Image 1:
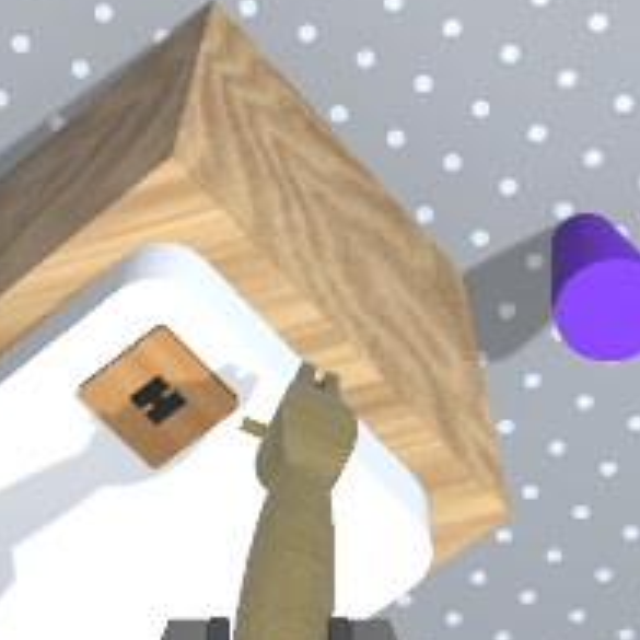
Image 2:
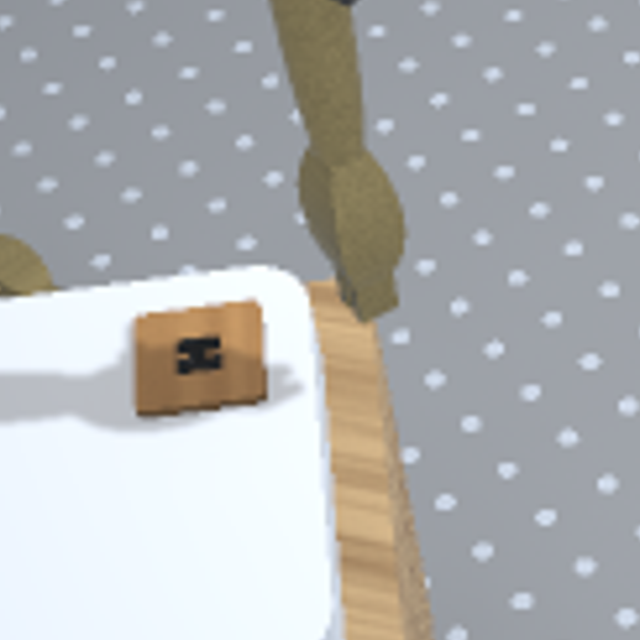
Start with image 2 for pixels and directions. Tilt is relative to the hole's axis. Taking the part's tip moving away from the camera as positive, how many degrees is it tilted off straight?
-4°
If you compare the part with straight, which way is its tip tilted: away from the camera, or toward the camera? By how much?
Toward the camera, 4 degrees
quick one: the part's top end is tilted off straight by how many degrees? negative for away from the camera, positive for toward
-4°
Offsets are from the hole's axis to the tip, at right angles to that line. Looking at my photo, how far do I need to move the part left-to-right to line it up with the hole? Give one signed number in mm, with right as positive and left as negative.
-22 mm
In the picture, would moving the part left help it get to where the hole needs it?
Yes
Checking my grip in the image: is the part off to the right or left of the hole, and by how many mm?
Right, 22 mm
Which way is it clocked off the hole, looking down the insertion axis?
Counterclockwise
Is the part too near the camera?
Yes
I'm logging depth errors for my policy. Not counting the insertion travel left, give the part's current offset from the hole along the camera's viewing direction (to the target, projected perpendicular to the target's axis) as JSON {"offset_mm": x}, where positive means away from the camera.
{"offset_mm": -9}
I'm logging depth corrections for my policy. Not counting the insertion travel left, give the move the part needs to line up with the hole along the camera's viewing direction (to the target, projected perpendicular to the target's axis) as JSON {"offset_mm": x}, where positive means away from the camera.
{"offset_mm": 9}
